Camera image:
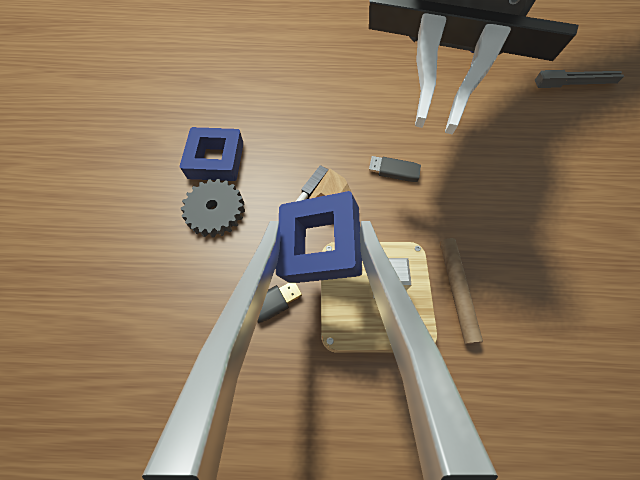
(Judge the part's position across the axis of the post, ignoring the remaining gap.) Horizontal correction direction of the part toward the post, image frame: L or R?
R
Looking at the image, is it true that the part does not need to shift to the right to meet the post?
No
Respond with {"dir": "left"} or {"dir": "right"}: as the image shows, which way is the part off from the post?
{"dir": "left"}
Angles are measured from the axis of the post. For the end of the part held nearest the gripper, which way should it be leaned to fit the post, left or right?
right
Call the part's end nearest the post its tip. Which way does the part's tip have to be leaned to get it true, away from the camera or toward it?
Toward
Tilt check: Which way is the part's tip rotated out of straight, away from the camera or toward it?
The tip is rotated 8° away from the camera.
